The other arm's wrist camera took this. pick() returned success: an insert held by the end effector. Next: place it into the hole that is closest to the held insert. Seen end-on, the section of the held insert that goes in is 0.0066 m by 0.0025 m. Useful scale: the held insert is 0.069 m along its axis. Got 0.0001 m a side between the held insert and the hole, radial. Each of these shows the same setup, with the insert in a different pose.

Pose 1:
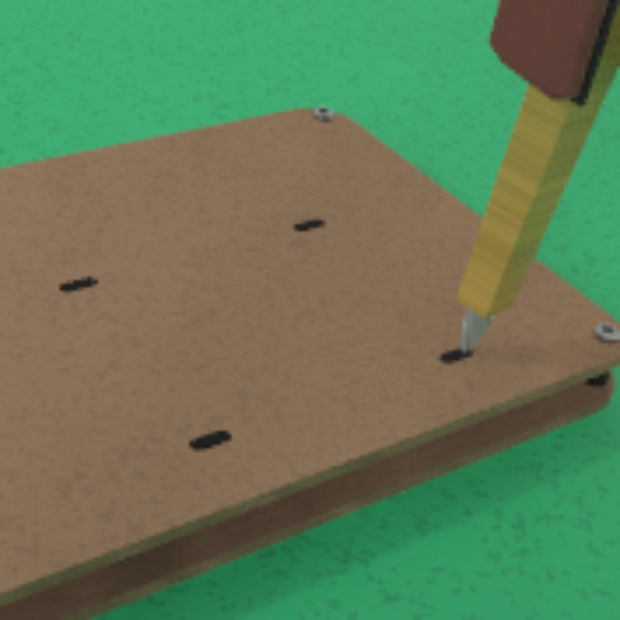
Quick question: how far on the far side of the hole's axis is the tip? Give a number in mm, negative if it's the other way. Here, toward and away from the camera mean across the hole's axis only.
1.4
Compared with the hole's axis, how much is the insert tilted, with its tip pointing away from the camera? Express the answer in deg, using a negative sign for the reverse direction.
-5
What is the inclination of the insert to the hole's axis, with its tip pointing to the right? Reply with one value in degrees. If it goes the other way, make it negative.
-7
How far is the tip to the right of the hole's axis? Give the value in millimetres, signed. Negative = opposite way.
1.4
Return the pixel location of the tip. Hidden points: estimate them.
(466, 348)
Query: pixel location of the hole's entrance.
(456, 355)
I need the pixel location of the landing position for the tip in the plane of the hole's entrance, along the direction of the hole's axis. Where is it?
(465, 352)

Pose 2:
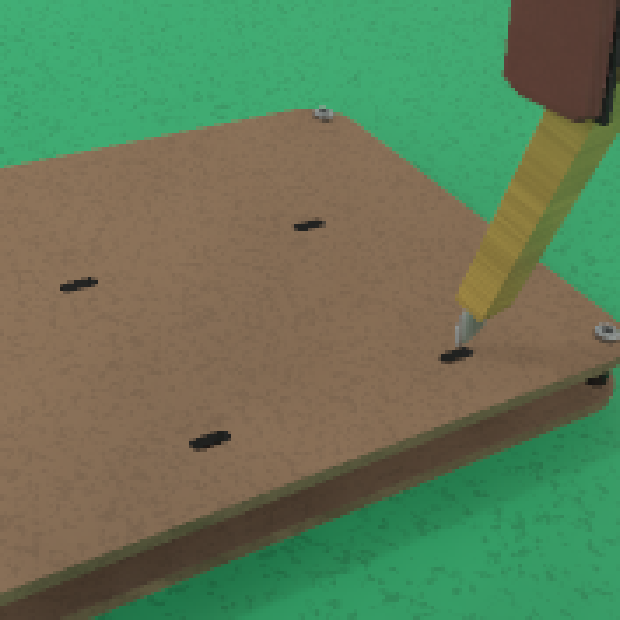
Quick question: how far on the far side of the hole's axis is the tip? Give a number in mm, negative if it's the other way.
1.8
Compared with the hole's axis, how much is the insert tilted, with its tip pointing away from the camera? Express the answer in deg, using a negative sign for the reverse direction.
3
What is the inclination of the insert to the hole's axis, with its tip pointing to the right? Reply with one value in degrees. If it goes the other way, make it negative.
-12
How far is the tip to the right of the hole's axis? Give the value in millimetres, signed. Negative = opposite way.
0.2
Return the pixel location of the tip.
(460, 342)
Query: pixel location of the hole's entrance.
(456, 355)
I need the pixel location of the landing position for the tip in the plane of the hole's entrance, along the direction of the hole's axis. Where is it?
(459, 349)

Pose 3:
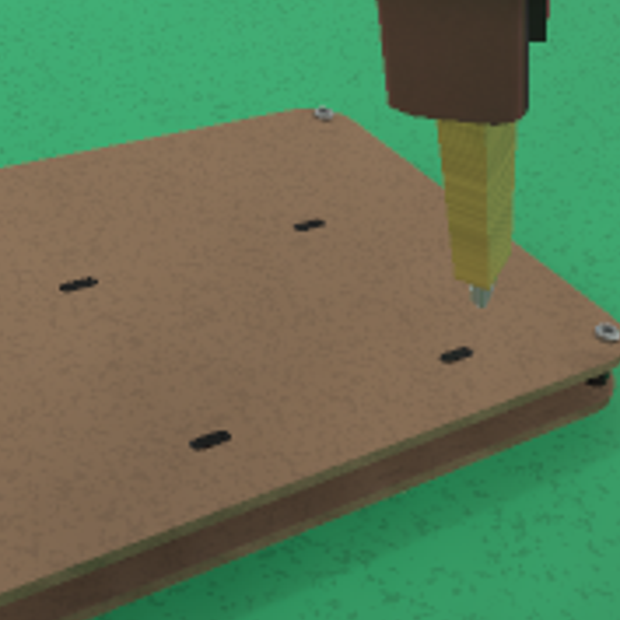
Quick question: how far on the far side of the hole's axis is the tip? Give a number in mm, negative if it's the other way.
2.4
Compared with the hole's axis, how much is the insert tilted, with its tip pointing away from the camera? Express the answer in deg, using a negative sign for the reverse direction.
19
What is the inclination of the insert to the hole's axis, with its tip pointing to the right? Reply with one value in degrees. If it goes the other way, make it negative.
9
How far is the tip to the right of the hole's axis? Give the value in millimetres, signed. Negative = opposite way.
2.5
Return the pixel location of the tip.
(484, 302)
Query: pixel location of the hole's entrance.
(456, 355)
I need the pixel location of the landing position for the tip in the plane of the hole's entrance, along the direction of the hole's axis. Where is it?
(473, 350)
